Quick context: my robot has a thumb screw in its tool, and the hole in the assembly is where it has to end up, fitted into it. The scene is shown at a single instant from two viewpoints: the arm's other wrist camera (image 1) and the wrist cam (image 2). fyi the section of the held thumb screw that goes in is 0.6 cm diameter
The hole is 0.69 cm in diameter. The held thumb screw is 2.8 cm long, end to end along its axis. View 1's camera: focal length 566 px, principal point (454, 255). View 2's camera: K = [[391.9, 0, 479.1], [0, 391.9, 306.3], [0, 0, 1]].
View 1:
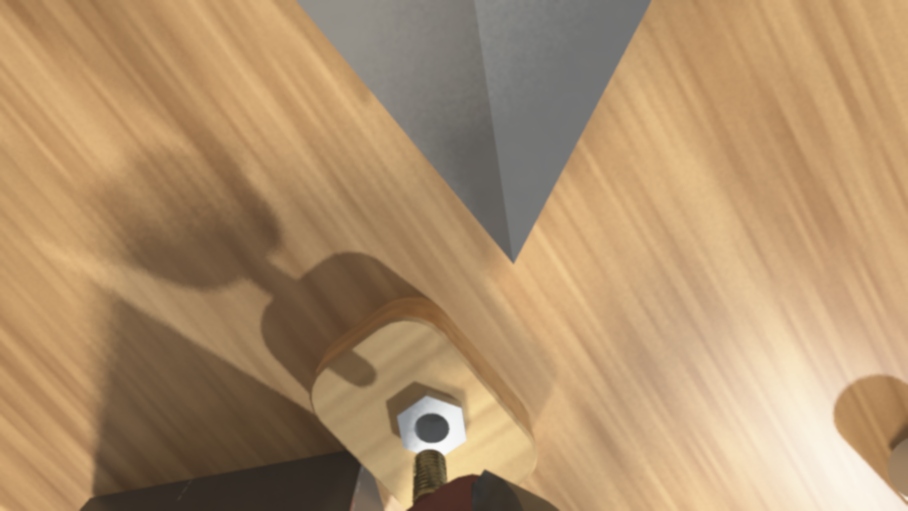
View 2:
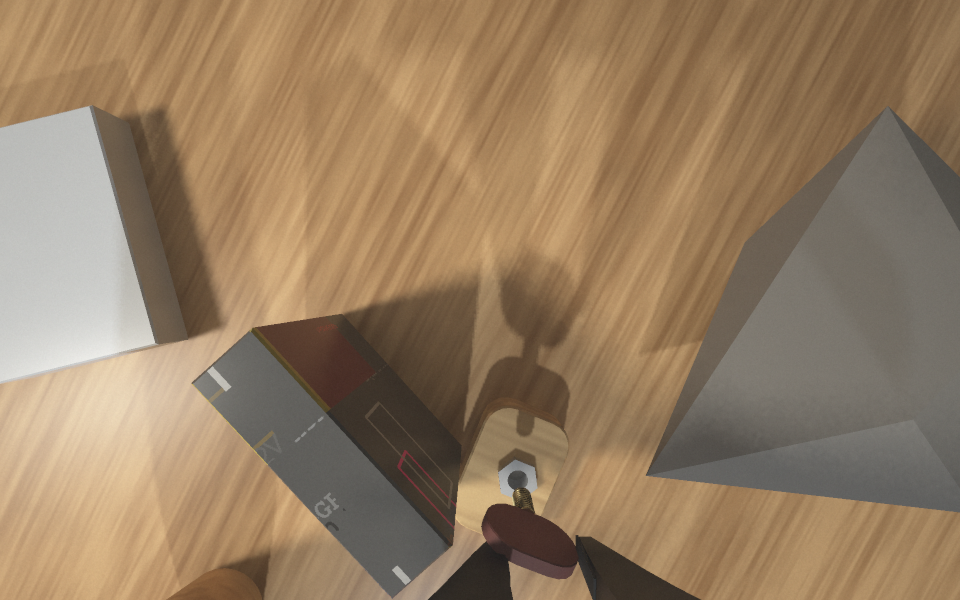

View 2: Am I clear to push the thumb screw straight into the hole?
Not yet. Swing the thumb screw's rear end 4 deg toward the viewer, pivoting on its tip. Then guide it straight in.
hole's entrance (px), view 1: (431, 428)
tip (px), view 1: (429, 461)
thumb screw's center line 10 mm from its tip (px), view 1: (430, 503)
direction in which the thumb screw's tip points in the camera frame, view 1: [-0.06, -0.32, 0.94]
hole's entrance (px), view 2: (517, 480)
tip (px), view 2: (521, 495)
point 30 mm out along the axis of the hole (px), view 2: (530, 535)
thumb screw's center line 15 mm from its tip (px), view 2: (527, 527)
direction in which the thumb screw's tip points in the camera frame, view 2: [-0.01, -0.10, 0.99]
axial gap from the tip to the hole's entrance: 10.0 mm
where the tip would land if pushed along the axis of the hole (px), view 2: (517, 480)
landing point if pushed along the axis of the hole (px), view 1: (431, 428)
